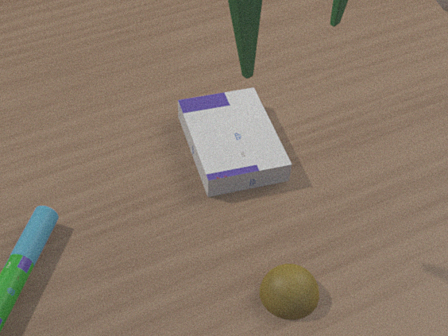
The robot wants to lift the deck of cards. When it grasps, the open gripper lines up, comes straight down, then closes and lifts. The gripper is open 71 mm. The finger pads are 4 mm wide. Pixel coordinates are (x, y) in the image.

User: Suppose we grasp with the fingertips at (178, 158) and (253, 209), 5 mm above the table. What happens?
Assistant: It slips out as the fingers close.
